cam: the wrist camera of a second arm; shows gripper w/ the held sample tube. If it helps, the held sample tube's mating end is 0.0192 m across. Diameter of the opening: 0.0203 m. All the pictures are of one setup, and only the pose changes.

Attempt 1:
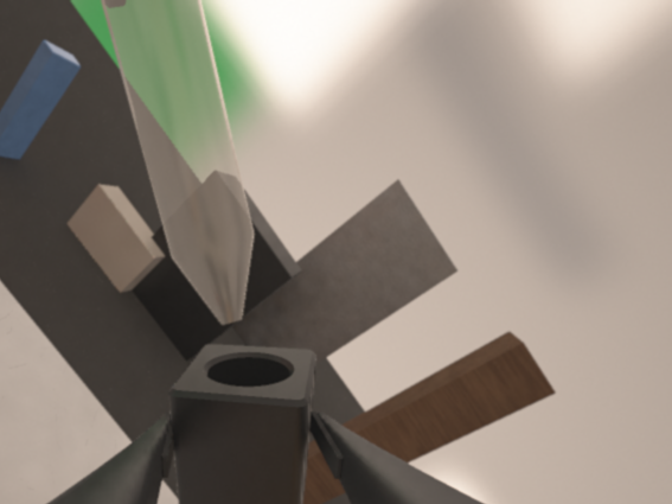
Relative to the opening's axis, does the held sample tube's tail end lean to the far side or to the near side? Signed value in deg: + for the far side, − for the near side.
+14
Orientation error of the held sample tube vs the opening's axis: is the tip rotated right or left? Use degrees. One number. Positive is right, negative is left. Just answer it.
+14
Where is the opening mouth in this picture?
[248, 367]

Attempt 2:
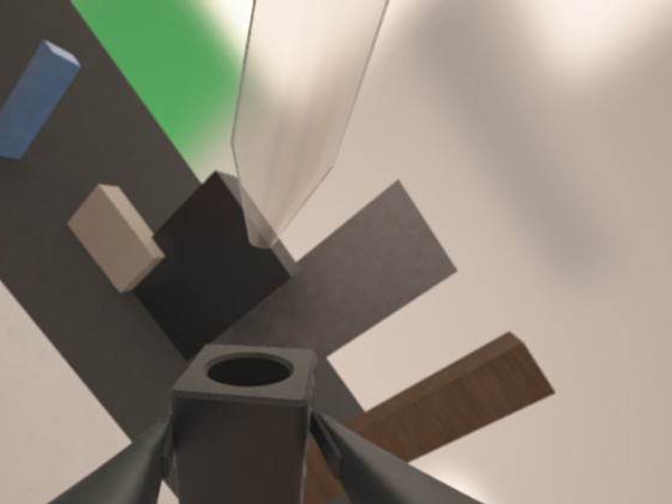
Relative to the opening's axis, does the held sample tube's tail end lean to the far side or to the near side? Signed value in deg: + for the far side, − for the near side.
-19
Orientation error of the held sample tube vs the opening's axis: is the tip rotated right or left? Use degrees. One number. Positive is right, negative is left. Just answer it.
-12
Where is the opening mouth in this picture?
[248, 367]

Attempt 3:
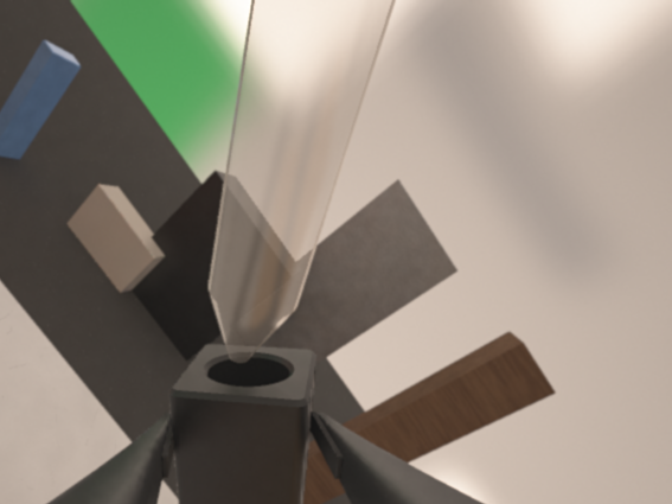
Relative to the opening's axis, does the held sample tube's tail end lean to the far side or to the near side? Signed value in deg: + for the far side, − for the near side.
-18
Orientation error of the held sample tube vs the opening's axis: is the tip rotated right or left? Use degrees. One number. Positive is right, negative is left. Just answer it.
-11
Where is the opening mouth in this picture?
[248, 367]

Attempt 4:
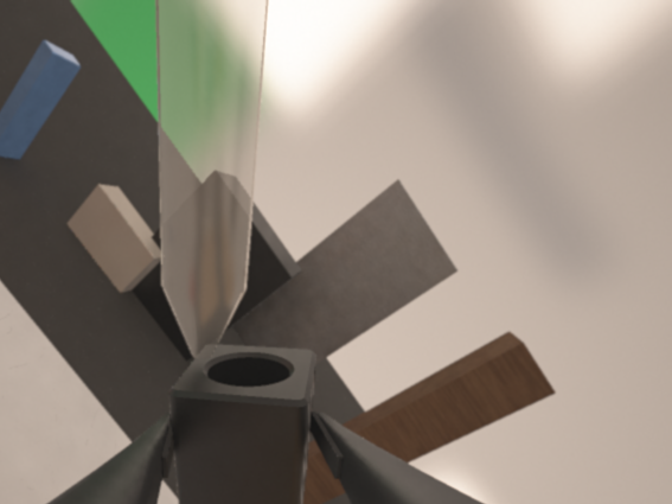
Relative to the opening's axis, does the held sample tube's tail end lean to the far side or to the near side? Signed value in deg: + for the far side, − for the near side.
-4
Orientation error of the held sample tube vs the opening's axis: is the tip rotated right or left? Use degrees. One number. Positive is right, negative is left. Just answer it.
-4
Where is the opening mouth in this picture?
[248, 367]

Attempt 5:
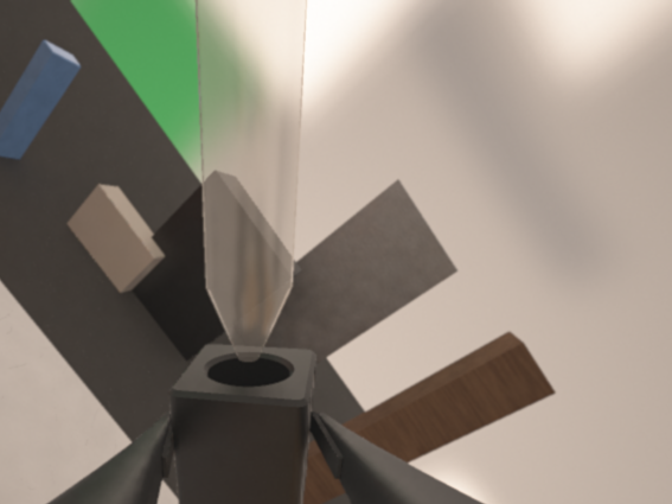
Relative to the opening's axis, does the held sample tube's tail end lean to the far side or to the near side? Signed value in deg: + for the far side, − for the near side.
0
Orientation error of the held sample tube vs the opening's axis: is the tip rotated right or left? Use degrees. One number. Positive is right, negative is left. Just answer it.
0
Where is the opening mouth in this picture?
[248, 367]

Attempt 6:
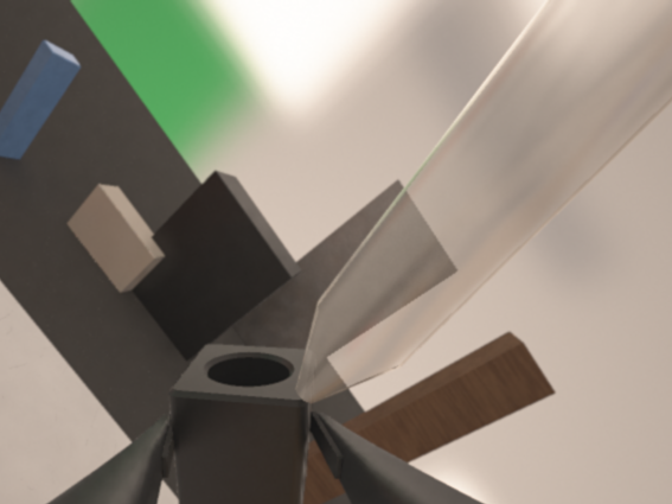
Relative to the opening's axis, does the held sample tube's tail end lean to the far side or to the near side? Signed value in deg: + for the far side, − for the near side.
-12
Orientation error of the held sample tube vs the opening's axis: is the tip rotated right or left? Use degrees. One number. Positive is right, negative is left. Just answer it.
-31
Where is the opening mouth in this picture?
[248, 367]

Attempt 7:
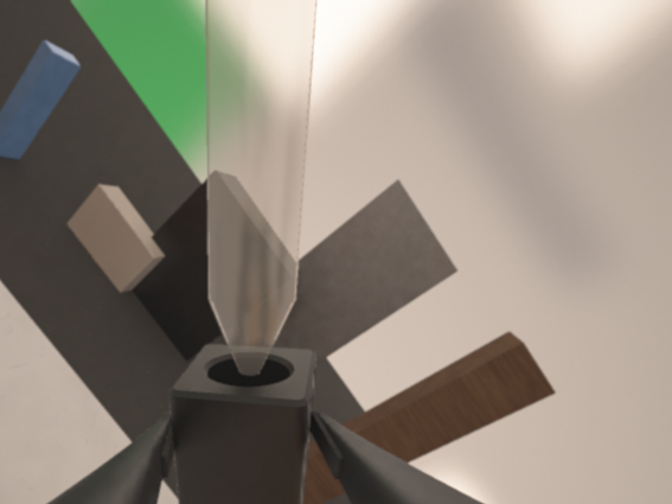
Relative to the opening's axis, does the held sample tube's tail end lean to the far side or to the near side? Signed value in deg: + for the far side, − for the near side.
+3
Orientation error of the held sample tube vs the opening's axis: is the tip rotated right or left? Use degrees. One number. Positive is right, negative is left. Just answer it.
-1
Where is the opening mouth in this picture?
[248, 367]

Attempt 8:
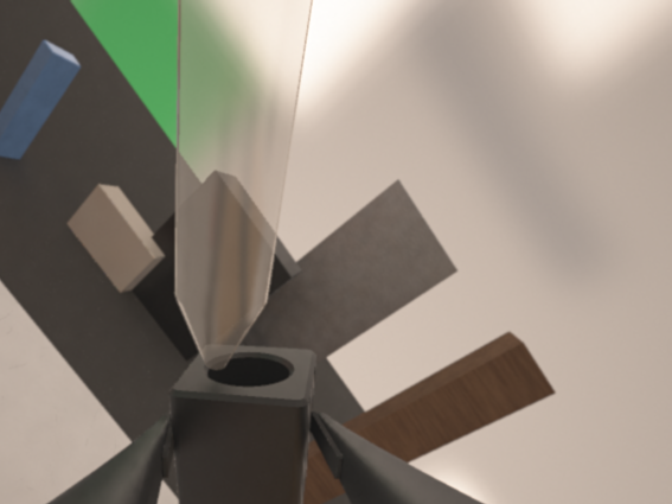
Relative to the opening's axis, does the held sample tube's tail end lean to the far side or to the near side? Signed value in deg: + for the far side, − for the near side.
-12
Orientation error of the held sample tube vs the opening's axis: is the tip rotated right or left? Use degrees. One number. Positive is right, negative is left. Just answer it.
-6
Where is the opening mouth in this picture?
[248, 367]
